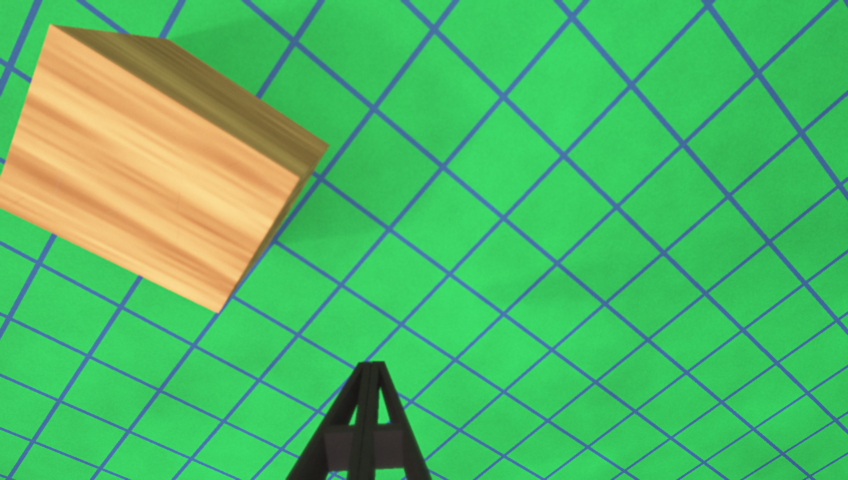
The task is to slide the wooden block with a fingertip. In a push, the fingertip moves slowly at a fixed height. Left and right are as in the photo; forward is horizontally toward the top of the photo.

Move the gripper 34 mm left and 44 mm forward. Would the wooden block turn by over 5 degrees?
No

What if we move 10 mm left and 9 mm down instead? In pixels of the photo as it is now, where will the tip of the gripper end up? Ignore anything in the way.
(343, 352)
